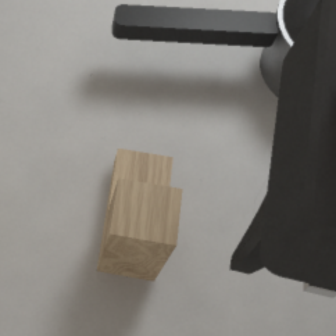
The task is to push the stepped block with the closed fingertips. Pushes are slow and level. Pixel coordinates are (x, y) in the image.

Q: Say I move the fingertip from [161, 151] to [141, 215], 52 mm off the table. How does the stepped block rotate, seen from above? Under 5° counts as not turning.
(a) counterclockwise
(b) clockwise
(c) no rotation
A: c
